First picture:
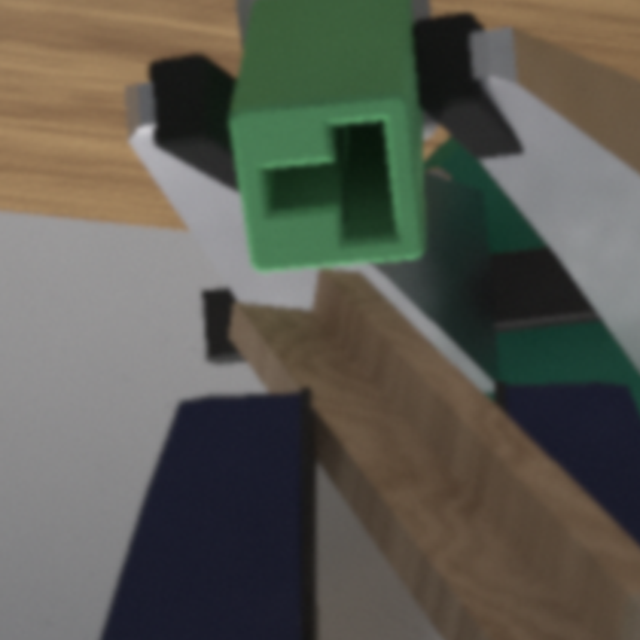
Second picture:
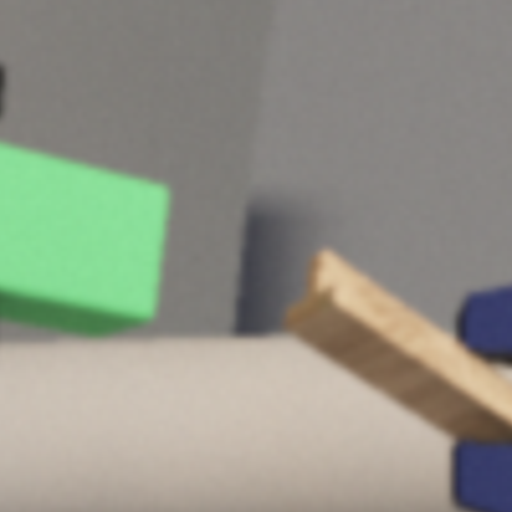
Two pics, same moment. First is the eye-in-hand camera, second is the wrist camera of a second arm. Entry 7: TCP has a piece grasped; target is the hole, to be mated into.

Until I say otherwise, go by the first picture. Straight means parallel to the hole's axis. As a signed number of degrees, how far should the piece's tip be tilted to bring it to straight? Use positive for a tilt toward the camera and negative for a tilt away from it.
+12°
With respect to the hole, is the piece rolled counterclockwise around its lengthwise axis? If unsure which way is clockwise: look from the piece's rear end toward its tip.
no
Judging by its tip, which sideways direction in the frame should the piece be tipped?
Right
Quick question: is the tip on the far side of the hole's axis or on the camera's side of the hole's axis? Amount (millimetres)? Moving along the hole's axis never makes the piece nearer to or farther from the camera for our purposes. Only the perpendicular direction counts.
1.6 mm to the far side
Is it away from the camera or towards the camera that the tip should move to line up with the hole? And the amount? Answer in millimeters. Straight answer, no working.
1.6 mm towards
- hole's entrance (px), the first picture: x=328, y=186
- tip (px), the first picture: x=290, y=323
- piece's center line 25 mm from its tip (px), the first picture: x=381, y=435
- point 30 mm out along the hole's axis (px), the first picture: x=313, y=366
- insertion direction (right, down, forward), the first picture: [0.03, -0.48, 0.88]
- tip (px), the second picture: x=312, y=283
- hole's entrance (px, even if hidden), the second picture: x=133, y=265
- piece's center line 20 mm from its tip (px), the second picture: x=432, y=366
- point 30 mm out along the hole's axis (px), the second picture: x=373, y=319
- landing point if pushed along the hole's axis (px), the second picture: x=140, y=243
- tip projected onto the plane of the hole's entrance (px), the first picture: x=303, y=203
